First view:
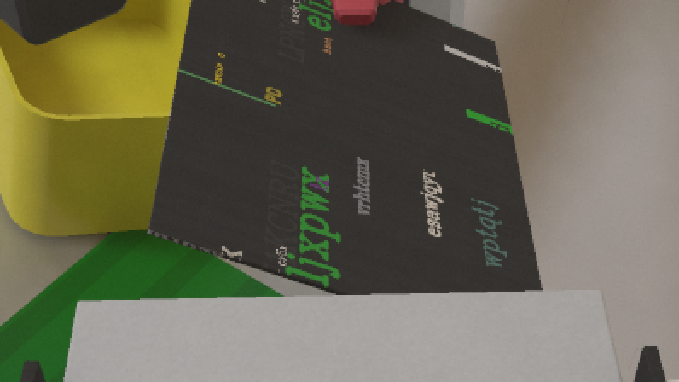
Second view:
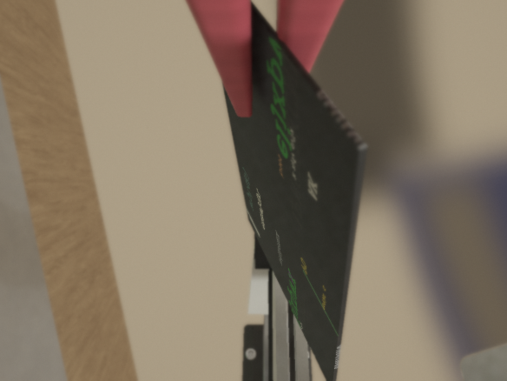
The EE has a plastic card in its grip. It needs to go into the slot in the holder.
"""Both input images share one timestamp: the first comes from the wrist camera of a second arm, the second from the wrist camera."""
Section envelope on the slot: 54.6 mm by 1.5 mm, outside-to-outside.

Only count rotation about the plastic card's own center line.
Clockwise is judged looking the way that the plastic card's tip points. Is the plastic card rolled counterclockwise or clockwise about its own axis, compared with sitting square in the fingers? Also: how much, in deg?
23.1 degrees counterclockwise
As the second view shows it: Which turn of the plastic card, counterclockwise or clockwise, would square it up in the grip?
clockwise
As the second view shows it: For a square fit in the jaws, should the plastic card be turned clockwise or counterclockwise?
clockwise
